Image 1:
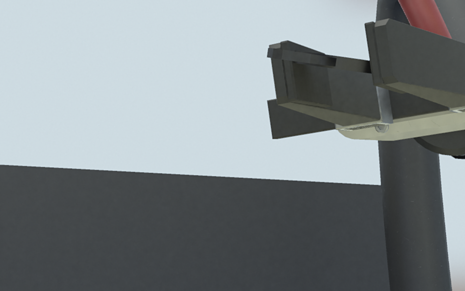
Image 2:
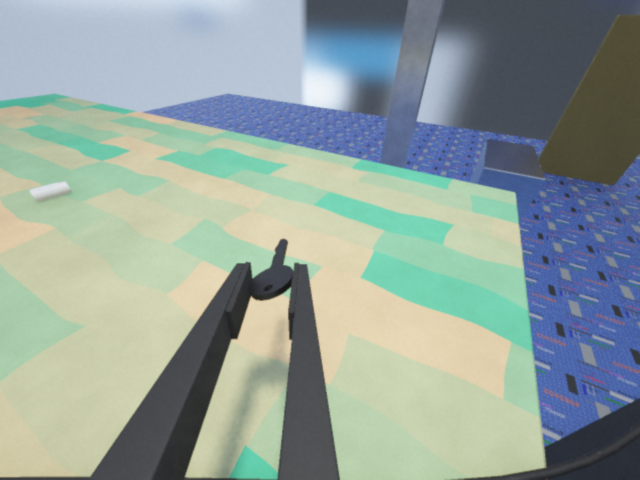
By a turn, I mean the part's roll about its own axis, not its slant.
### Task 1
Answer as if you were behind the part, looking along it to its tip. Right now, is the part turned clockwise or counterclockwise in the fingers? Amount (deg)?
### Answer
19 degrees counterclockwise
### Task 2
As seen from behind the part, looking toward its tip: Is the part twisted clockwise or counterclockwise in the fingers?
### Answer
Counterclockwise
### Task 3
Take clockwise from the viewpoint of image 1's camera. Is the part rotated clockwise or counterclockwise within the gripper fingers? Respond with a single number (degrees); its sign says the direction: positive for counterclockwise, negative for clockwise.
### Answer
-19
